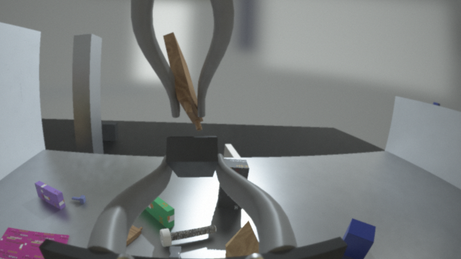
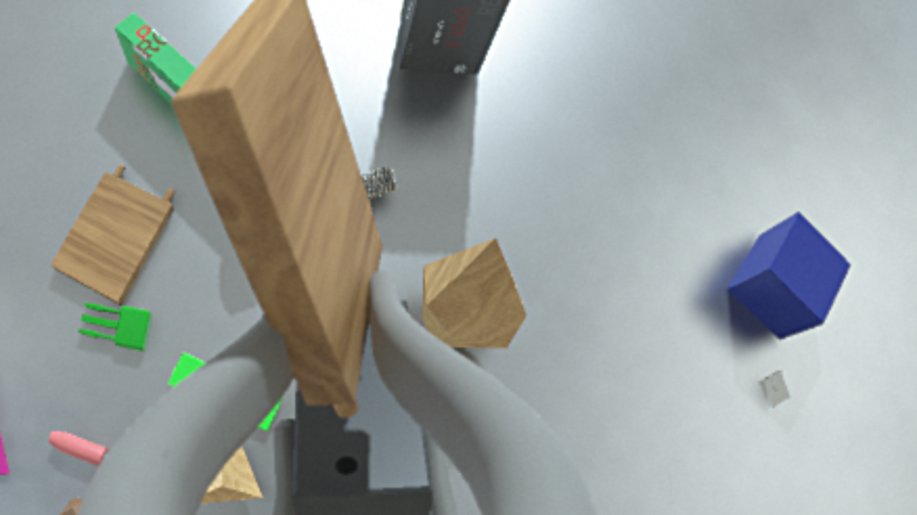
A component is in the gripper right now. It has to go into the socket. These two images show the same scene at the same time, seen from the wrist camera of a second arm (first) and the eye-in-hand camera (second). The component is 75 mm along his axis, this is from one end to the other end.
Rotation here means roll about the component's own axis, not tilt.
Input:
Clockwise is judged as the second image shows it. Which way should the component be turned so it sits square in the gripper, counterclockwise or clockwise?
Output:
Counterclockwise

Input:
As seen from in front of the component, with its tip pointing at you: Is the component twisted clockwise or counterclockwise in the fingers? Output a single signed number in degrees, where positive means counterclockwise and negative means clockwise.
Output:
10

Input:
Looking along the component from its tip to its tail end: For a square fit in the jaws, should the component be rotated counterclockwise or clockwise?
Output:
Clockwise

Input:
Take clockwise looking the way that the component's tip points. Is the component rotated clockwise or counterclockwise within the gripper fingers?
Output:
Clockwise
